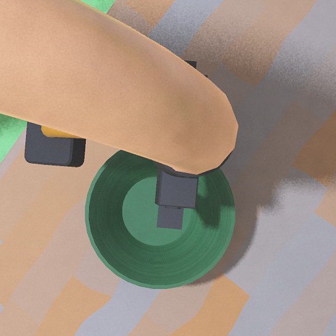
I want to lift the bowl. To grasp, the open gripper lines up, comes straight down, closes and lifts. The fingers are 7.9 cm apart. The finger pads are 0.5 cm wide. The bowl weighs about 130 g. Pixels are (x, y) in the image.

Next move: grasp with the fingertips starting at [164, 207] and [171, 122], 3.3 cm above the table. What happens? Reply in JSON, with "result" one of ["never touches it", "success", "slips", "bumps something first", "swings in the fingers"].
{"result": "swings in the fingers"}
